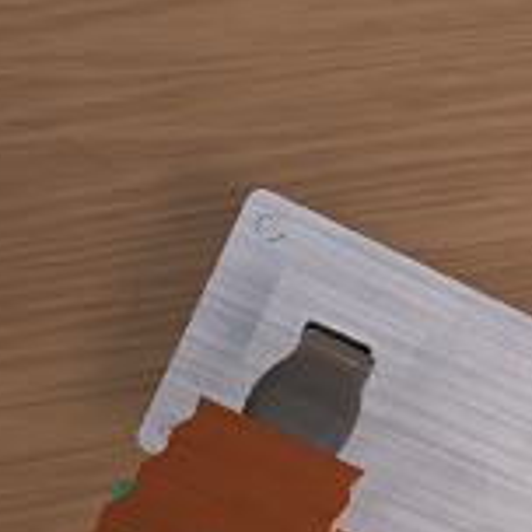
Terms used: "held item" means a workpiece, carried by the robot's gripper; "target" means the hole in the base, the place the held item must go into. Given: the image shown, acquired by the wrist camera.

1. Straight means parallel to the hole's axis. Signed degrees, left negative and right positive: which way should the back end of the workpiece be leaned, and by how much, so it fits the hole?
+12.5°

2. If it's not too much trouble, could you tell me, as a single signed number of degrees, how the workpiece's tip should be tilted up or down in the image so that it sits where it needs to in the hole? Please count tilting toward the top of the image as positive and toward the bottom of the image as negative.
-23.2°

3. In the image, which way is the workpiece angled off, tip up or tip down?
Tip up

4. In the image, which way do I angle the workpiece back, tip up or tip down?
Tip down

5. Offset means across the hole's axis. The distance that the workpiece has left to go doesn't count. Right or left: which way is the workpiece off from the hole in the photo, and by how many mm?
Right, 2.5 mm
